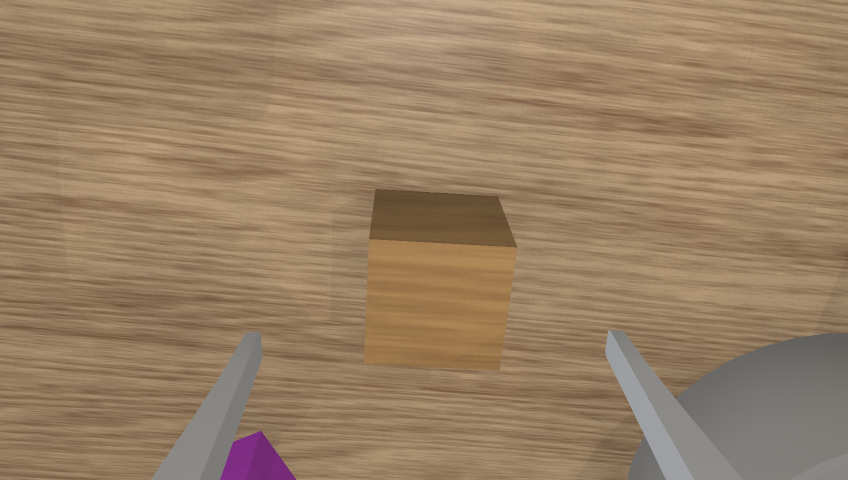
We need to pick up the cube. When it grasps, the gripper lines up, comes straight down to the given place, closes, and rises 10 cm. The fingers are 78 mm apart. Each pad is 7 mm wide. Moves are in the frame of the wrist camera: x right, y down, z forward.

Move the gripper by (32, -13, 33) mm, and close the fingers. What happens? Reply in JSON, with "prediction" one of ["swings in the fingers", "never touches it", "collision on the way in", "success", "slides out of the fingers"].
{"prediction": "collision on the way in"}

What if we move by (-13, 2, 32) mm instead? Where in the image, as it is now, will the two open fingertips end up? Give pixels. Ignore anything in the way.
(244, 332) and (527, 331)

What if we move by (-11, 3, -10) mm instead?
(198, 364) and (569, 362)

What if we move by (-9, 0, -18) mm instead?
(193, 357) and (587, 354)

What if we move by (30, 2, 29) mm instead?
(399, 331) and (685, 329)

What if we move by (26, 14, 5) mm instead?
(378, 400) and (710, 397)

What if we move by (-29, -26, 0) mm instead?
(132, 227) and (479, 227)

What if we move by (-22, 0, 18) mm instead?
(193, 331) and (501, 329)
